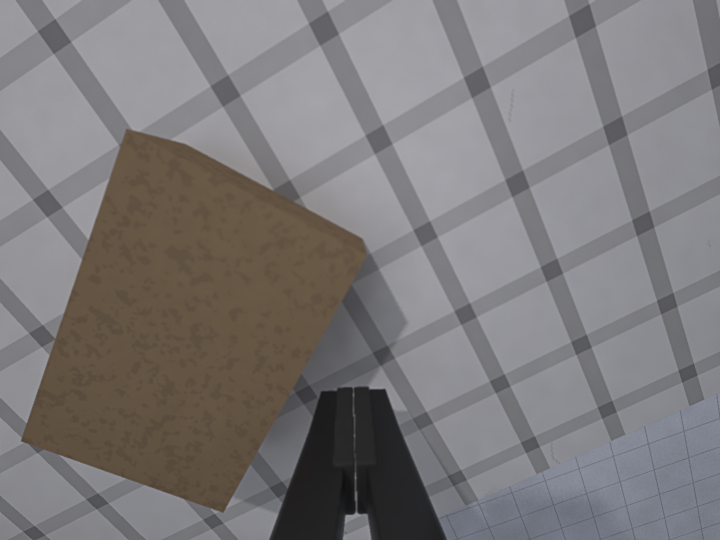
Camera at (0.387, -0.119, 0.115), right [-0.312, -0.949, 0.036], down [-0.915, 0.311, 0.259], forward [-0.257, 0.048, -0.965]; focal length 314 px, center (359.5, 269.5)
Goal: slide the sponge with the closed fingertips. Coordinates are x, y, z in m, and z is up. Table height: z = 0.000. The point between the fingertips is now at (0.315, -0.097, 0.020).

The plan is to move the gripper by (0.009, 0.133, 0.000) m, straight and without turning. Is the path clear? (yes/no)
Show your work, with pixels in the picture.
Path of the gripper's tip: (353, 407) to (0, 492)
Height above the table: 0.020 m to 0.020 m
After 0.013 m, a finger hits the sponge at (275, 418).
Answer: no

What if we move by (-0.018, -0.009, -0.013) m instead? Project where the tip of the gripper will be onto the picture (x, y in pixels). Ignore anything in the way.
(389, 415)
